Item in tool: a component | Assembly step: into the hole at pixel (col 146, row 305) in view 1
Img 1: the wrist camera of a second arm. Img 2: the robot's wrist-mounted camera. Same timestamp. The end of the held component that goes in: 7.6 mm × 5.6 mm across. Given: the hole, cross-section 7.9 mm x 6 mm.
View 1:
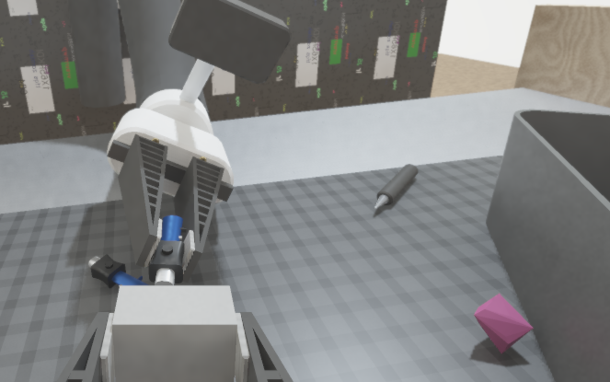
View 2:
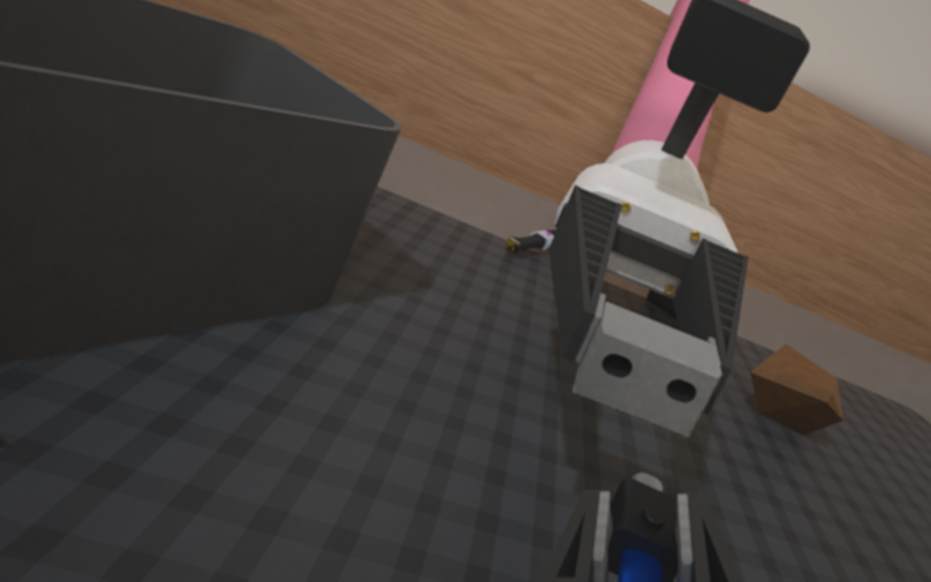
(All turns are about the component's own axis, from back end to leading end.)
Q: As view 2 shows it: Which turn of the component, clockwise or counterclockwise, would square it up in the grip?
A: Counterclockwise
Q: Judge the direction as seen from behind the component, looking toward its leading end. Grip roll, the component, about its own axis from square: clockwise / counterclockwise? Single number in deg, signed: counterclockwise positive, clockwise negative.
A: -23
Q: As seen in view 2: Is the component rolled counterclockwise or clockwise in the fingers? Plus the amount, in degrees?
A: Clockwise, 23°
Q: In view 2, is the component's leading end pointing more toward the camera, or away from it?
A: Away
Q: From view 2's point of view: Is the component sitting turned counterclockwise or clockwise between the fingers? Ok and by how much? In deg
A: Clockwise, 23°
